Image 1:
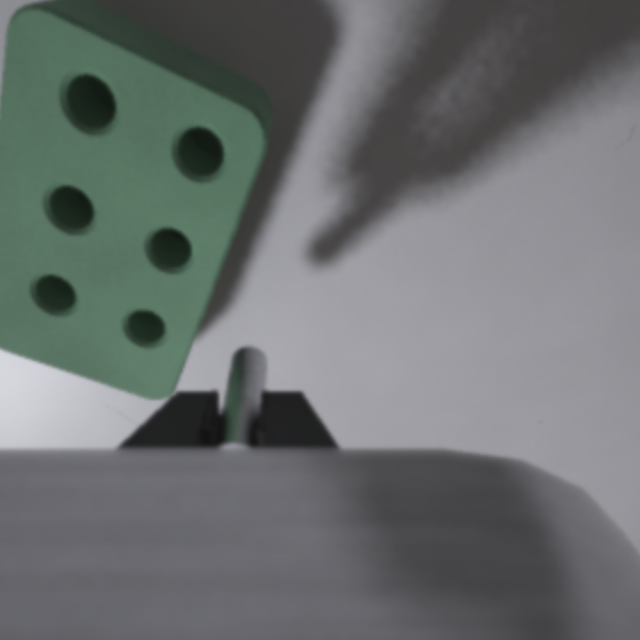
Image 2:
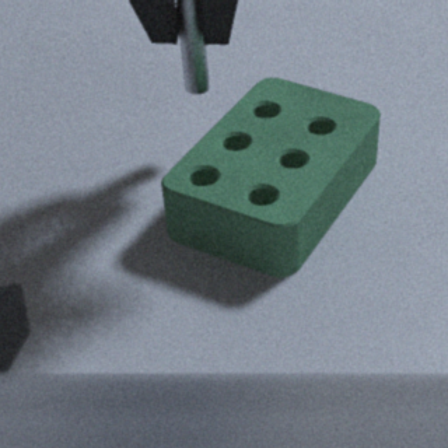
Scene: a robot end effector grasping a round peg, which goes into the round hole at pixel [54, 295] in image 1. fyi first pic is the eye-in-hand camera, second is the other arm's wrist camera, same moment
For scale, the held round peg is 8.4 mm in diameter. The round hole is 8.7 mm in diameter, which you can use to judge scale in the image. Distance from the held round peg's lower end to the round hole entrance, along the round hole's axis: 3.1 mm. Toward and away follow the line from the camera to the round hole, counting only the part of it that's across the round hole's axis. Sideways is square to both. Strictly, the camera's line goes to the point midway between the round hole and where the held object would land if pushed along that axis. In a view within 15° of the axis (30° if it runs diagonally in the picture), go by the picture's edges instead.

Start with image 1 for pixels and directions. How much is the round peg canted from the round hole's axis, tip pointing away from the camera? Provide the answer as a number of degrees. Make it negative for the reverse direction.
0
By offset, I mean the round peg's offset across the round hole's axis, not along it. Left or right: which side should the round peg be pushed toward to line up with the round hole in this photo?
left
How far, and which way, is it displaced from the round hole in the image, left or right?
44.0 mm right
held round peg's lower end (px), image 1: (249, 361)
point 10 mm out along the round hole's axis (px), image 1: (38, 318)
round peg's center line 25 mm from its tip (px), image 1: (239, 433)
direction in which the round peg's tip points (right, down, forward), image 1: [0.02, -0.64, 0.77]
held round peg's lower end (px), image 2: (197, 87)
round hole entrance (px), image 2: (320, 125)
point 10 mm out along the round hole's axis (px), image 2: (321, 98)
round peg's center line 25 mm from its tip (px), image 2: (190, 17)
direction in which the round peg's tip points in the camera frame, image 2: [-0.03, 0.68, 0.73]
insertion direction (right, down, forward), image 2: [-0.03, 0.68, 0.73]
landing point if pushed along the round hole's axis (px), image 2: (198, 96)
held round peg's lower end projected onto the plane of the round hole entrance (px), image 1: (250, 354)
